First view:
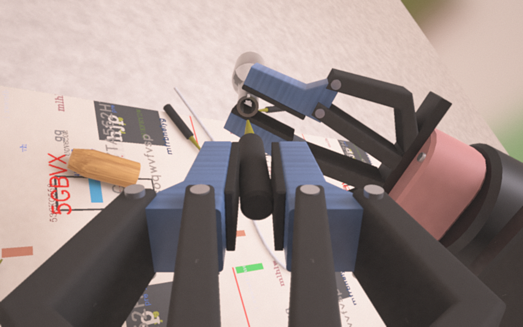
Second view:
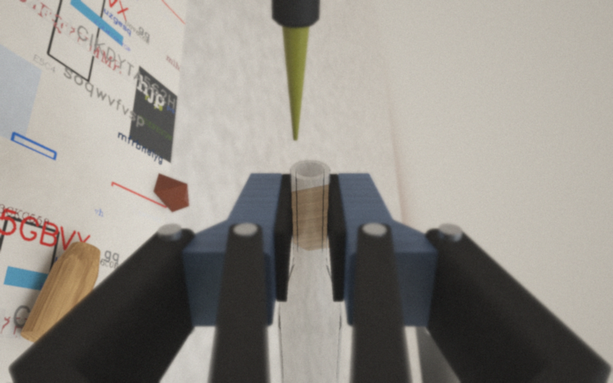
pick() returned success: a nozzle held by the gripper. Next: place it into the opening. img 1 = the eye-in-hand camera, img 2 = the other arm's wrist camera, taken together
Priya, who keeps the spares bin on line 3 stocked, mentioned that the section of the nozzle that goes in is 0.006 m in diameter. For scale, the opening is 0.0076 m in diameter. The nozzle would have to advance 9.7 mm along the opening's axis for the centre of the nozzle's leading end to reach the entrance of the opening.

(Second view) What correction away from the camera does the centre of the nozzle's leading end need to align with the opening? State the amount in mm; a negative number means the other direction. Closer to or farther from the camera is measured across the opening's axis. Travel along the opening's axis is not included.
2

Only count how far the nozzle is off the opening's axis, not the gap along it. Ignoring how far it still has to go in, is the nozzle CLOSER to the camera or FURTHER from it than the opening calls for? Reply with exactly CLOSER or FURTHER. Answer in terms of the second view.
CLOSER

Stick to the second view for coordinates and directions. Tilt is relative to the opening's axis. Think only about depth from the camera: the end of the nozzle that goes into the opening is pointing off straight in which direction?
Away from the camera

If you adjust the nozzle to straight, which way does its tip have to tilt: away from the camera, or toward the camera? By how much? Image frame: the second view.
Toward the camera, 3 degrees
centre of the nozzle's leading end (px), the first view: x=247, y=121
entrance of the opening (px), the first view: x=247, y=106
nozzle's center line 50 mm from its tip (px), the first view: x=253, y=168
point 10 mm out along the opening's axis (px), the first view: x=247, y=112
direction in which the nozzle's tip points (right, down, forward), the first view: [-0.08, -0.43, 0.90]
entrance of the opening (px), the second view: x=310, y=169
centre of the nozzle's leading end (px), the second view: x=295, y=139
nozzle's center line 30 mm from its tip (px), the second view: x=295, y=13
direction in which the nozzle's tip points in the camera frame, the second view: [-0.02, 0.80, 0.60]
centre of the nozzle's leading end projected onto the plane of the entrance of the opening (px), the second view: x=296, y=173
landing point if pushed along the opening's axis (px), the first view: x=248, y=114

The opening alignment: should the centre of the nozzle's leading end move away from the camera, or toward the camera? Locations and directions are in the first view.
toward
